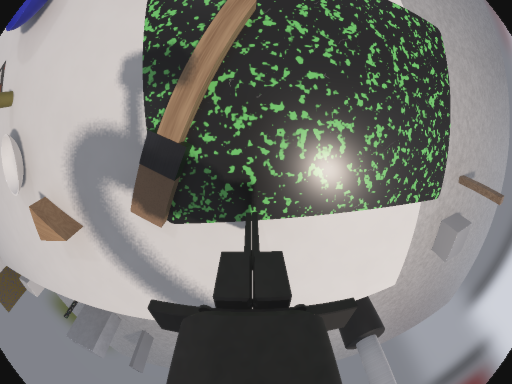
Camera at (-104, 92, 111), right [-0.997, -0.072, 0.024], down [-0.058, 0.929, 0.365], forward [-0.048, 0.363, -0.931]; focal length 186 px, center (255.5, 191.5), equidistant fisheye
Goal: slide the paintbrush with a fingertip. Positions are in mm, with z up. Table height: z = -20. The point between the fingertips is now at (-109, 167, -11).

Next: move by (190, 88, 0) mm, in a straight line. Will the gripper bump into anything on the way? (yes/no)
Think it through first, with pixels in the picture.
Path of the gripper's tip: (251, 225) to (99, 267)
Height above the table: 9 mm to 9 mm
Nothing is in the way.
Answer: no
